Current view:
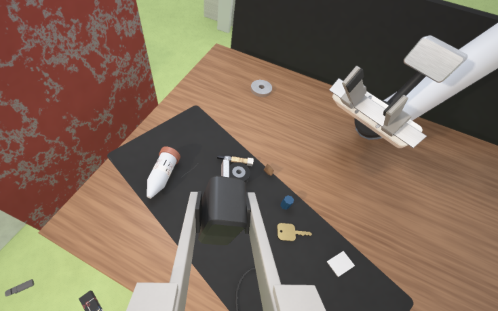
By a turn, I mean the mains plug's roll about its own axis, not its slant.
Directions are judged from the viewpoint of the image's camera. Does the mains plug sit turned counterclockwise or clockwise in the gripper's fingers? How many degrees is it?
Clockwise, 13°
